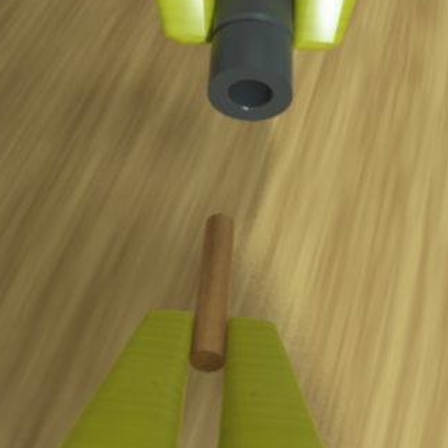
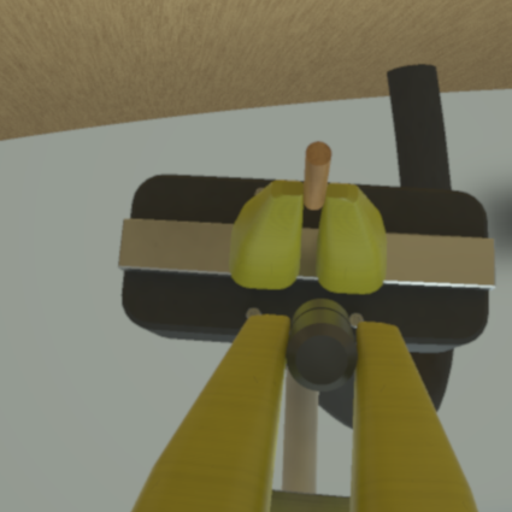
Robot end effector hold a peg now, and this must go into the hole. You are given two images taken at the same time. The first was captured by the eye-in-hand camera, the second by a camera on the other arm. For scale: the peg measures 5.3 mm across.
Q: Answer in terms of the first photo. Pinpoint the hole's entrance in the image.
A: (249, 94)

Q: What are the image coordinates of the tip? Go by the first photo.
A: (220, 225)

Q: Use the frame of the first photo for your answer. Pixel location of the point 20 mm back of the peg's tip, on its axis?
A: (212, 309)

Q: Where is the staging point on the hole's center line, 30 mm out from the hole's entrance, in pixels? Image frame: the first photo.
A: (239, 292)

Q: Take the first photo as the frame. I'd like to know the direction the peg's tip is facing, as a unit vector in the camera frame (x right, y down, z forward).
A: [0.10, -0.66, 0.75]

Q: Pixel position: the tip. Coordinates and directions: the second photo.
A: (318, 153)

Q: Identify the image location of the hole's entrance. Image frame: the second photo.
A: (321, 328)

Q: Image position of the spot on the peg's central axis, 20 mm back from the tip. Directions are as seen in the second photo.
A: (315, 185)

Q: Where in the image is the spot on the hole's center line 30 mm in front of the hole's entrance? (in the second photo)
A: (320, 301)

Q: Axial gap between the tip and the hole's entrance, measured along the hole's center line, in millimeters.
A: 1.4 mm

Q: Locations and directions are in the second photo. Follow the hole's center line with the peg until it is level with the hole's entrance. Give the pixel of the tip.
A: (318, 153)

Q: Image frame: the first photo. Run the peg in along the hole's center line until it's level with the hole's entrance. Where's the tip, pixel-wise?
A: (220, 218)

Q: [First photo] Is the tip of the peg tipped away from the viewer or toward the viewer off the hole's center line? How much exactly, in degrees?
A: away, 18.8°

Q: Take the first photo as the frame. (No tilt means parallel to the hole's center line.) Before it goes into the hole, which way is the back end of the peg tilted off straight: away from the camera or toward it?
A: The back end is tilted 18.8° toward the camera.

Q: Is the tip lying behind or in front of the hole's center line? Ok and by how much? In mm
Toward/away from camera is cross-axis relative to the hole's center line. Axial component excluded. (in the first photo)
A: behind, 34.4 mm

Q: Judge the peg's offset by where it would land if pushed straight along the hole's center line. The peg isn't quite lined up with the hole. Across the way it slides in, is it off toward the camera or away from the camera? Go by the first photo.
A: away

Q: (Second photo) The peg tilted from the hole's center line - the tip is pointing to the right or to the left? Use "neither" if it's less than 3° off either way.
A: neither

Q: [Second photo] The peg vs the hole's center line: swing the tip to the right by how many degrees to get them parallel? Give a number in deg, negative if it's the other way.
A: -2.1
